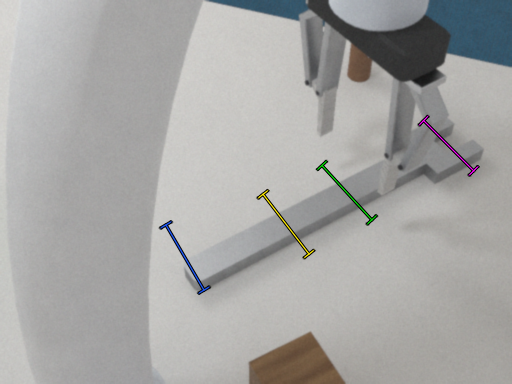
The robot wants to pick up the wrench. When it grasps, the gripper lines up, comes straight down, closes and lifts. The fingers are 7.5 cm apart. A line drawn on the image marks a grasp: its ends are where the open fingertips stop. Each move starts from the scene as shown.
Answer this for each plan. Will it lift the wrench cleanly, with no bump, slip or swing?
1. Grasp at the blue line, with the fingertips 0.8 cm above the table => No
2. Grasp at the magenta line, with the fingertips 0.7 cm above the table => No
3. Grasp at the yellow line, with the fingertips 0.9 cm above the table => No
